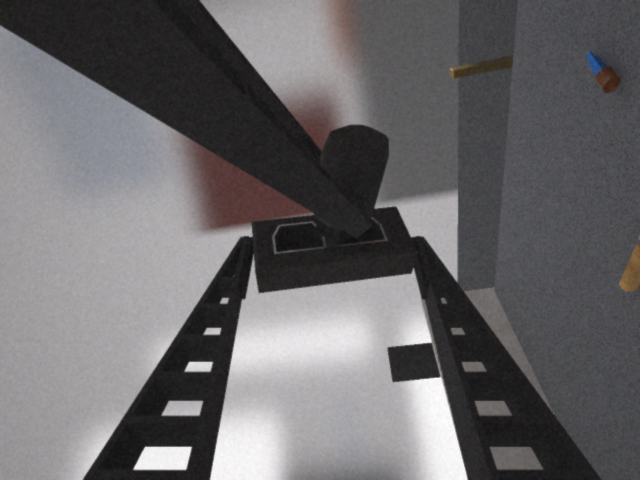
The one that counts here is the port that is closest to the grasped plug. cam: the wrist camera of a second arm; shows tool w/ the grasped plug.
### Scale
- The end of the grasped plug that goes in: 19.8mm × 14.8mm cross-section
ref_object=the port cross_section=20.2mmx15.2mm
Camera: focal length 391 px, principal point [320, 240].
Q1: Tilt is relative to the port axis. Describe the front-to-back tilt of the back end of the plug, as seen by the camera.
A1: Leaning away from the camera

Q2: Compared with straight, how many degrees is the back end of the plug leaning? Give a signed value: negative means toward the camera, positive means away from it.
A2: +6.5°

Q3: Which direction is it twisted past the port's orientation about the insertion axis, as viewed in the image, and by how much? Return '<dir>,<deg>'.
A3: counterclockwise,35.7

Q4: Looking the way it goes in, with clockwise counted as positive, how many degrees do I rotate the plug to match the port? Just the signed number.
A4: +35.7

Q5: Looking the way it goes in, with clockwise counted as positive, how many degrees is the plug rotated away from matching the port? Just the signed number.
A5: -35.7

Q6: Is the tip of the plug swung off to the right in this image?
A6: No.

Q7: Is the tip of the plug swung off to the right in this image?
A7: No.

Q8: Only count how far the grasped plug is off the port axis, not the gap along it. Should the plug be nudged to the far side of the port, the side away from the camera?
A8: Yes

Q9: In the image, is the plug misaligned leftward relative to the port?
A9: Yes

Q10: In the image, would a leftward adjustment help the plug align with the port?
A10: No
